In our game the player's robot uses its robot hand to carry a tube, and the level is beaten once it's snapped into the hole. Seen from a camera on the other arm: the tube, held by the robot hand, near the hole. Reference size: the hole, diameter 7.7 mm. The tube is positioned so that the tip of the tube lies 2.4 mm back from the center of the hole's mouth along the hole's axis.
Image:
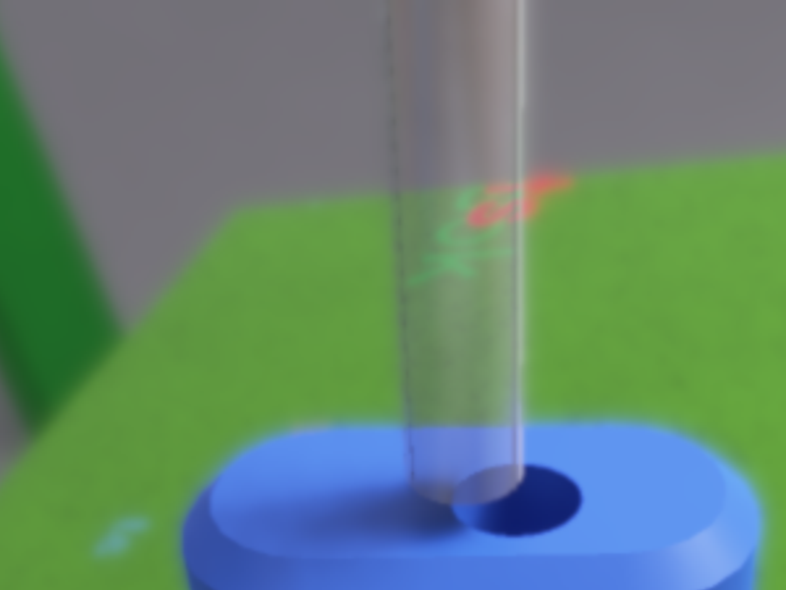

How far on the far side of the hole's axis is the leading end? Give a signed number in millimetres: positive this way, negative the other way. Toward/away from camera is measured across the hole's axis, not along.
0
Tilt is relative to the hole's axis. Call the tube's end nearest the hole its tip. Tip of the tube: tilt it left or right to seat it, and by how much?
Right by 2°
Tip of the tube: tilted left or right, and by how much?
Left by 2°
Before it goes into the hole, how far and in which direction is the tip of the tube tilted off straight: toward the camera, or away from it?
2° away from the camera
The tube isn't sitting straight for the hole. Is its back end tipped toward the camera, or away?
Toward
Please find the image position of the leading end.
(463, 470)
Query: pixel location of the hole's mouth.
(517, 499)
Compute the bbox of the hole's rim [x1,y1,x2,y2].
[451, 463, 582, 536]
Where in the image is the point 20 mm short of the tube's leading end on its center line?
(455, 129)
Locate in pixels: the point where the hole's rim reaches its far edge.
(514, 463)
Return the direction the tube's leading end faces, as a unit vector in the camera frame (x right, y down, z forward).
[-0.03, 0.76, 0.65]
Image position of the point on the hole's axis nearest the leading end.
(516, 464)
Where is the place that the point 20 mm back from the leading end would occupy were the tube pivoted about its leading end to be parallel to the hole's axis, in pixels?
(443, 125)
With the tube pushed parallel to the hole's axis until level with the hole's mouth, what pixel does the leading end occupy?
(465, 505)
